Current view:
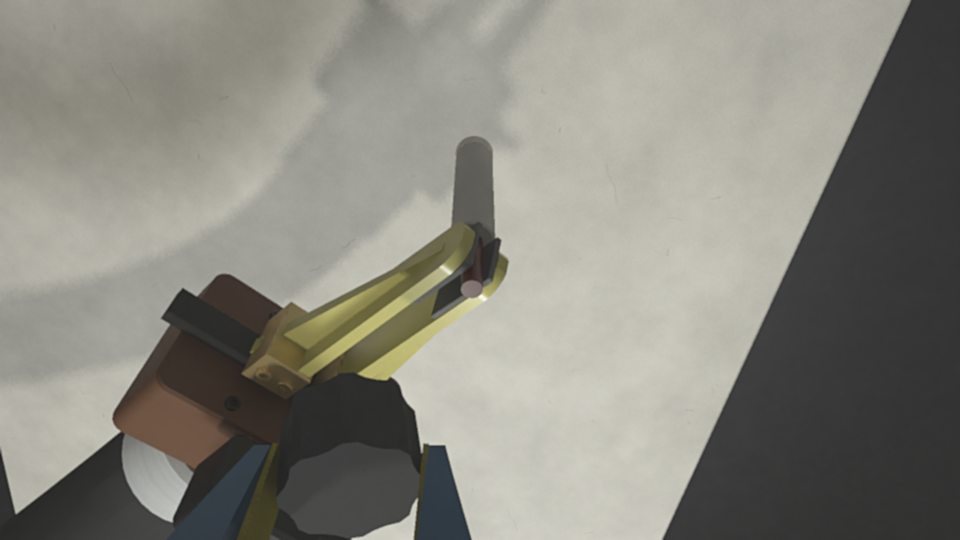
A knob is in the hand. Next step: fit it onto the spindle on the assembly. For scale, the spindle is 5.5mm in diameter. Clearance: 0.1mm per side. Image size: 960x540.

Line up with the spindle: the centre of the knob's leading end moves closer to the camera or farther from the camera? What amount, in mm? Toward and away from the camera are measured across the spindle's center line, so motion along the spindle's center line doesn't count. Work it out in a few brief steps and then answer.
Leading end at [349, 420], spindle at [472, 289]
Gap along the axis ≈ 32.5 mm
Pushed straight on, it lands at [369, 327]
Its miss has a component of 49.3 px farther from the camera
Scale that way ≈ 3.07 px/mm
Offset = 49.3 / 3.07 = 16.1 mm
=> 16.1 mm closer
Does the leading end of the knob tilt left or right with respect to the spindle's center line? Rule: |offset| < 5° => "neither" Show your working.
Leading end at [349, 420]
10 mm back along its center line: [351, 455]
If it were straight, that would be at [341, 456]
The difference has a component of 9.2 px right
At about 4.81 px/mm, that's 9.2 / 4.81 = 1.9 mm
Its back end leans asin(1.9 / 10) = 11° that way, so its leading end points left
=> Left
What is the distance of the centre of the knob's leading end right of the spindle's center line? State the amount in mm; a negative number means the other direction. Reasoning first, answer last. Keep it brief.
Leading end at [349, 420], spindle at [472, 289]
Gap along the axis ≈ 32.5 mm
Pushed straight on, it lands at [369, 327]
Its miss has a component of 97.4 px left
Scale that way ≈ 3.9 px/mm
Offset = 97.4 / 3.9 = 25.0 mm
=> -25.0
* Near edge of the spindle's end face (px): [473, 280]
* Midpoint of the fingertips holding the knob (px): [353, 464]
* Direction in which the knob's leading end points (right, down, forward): [-0.19, -0.56, 0.81]
